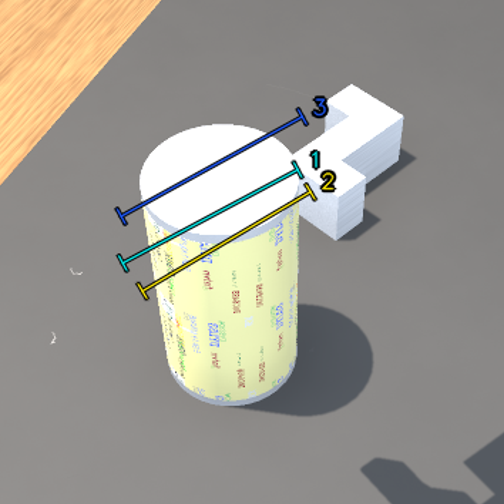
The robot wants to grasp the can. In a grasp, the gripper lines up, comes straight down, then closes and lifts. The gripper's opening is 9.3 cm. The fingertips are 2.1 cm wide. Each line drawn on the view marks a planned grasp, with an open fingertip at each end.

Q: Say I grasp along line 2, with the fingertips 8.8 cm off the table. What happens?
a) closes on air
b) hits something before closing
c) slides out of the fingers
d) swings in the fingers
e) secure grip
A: e
